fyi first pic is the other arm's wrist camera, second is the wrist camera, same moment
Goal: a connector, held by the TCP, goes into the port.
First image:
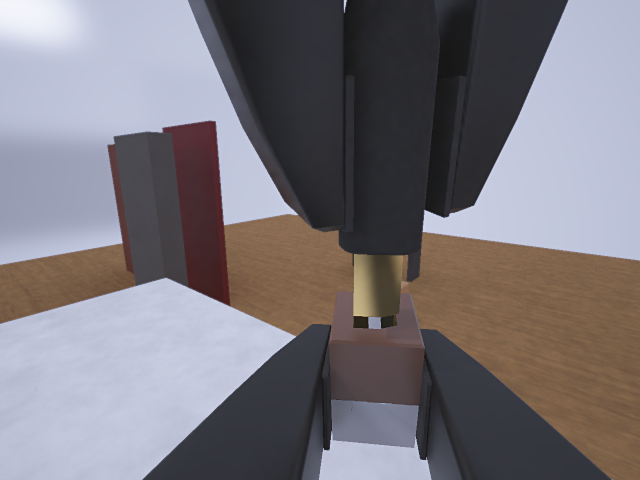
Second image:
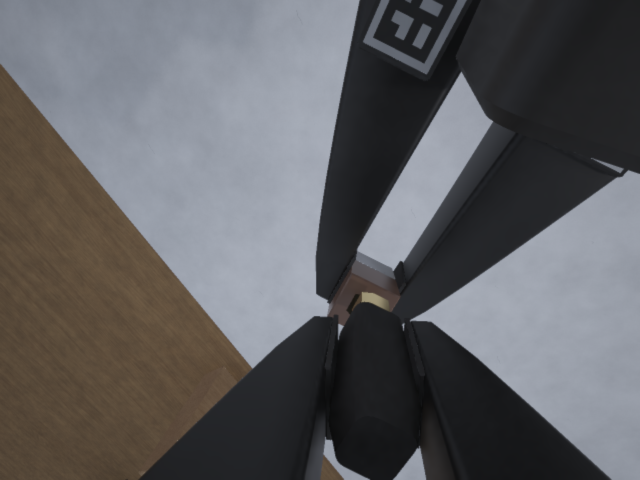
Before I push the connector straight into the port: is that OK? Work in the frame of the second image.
Not yet. Shift the connector 1.8 mm left and 2.9 mm farther from the camera. Then push it straight in.
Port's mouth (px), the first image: (374, 314)
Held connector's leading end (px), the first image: (375, 304)
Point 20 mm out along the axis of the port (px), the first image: (377, 211)
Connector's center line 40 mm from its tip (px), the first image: (386, 31)
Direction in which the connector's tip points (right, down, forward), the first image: [0.03, 0.93, 0.36]
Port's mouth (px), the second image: (362, 308)
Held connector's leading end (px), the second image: (369, 306)
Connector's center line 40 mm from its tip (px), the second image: (374, 429)
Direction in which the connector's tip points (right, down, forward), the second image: [0.13, -0.27, 0.95]
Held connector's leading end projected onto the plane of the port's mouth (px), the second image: (368, 298)
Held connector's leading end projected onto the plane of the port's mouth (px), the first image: (374, 325)
